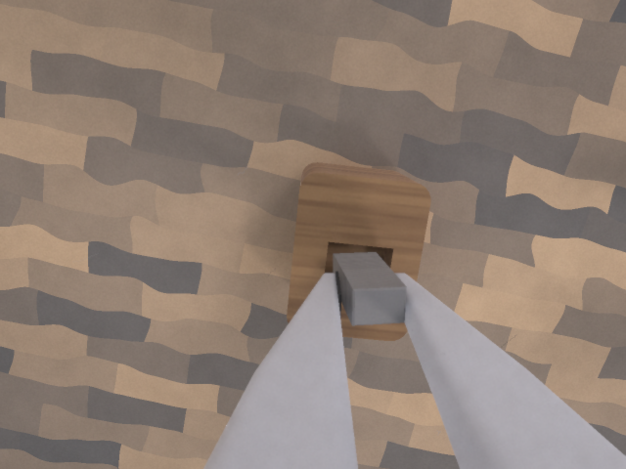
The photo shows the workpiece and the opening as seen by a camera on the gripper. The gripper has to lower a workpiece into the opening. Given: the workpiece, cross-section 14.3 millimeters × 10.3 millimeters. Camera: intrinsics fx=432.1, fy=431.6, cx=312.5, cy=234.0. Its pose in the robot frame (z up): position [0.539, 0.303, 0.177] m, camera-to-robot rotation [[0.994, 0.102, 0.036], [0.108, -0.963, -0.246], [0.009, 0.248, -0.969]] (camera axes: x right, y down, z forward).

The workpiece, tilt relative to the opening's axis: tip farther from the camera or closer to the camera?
Closer
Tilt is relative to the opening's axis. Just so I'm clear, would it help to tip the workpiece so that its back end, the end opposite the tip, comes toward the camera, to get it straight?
Yes
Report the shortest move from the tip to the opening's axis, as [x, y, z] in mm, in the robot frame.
[1.7, -1.9, 0.0]
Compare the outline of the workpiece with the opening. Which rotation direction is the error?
Counterclockwise
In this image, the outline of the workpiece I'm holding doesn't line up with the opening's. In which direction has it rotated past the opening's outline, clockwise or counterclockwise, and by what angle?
Counterclockwise, 6°.
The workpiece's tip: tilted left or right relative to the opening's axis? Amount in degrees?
Left, 6°
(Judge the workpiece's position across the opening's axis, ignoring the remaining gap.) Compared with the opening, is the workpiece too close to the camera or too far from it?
Too close
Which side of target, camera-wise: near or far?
Near.
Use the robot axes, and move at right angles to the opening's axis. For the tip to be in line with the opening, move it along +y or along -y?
-y
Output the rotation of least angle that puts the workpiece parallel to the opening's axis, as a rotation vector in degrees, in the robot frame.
[0, -6, 0]
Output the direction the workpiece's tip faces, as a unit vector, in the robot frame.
[-0.11, -0.01, -0.99]
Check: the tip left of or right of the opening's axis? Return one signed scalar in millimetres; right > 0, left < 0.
-0.7
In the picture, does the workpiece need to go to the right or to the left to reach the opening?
It needs to go to the right.
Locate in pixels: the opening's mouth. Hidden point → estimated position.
(357, 270)
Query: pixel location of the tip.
(353, 267)
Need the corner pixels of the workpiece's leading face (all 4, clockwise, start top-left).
(334, 254), (373, 253), (372, 279), (334, 281)
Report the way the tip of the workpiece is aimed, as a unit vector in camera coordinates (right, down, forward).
[-0.12, -0.25, 0.96]
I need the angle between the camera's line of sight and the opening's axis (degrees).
20°
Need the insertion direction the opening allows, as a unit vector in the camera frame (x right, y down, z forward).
[-0.01, -0.25, 0.97]
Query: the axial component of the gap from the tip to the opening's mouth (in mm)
2.3 mm
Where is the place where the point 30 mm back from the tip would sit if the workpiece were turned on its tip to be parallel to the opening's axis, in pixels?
(365, 303)
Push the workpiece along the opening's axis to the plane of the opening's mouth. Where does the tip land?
(353, 264)
